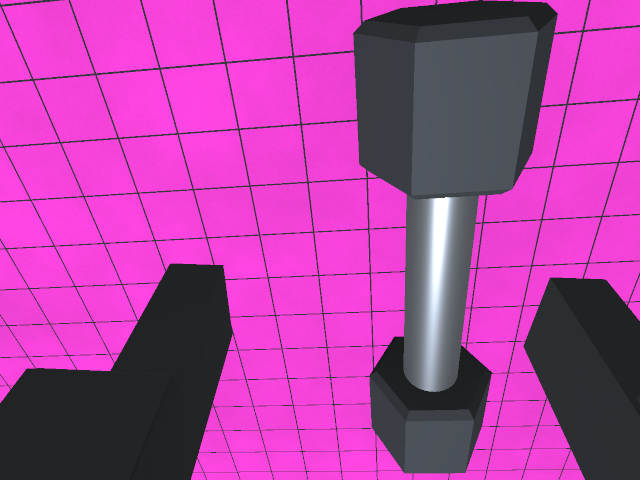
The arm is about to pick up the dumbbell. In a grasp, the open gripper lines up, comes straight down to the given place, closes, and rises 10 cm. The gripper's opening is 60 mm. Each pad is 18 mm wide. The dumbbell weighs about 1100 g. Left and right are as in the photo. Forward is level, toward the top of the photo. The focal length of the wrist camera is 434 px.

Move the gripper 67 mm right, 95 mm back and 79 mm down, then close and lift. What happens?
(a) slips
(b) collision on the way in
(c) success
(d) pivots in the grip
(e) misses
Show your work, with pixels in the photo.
Open fingertips: [432, 346] and [562, 351]
Their height above the table: 15 mm
Way in: a finger hits the dumbbell at [442, 419].
Answer: b

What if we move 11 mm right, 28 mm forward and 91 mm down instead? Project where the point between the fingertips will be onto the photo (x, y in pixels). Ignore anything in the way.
[399, 60]

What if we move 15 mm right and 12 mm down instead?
[447, 272]
